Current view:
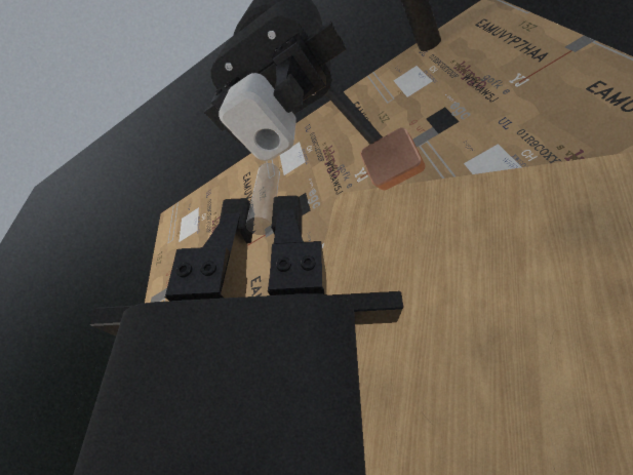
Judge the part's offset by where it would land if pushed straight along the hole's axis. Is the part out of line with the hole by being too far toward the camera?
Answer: No
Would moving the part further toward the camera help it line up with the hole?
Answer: Yes
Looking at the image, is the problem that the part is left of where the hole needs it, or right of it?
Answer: It's right of it.
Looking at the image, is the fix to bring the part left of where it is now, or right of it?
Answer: The fix is to bring it left.
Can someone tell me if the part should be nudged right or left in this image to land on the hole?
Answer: It should be nudged left.
